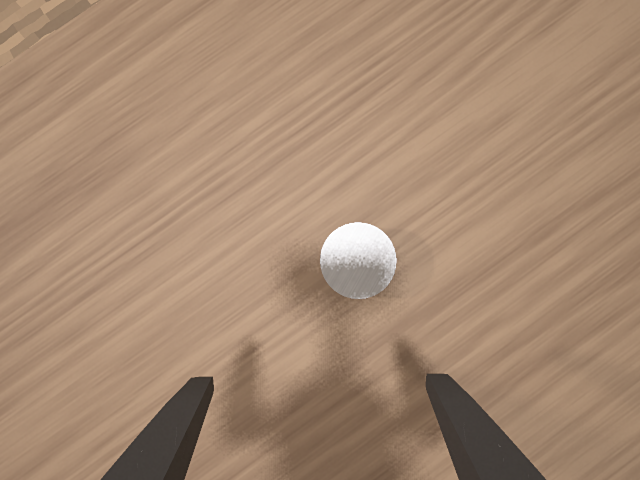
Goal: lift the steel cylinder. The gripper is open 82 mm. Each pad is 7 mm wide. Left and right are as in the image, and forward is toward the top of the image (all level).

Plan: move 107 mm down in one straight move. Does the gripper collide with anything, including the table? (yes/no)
yes

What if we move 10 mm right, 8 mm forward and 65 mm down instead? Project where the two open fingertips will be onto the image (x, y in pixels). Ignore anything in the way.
[263, 329] and [411, 327]

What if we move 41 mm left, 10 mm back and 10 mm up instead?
[90, 421] and [318, 418]

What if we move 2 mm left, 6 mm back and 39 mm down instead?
[232, 369] and [400, 366]

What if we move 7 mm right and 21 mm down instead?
[243, 367] and [428, 364]
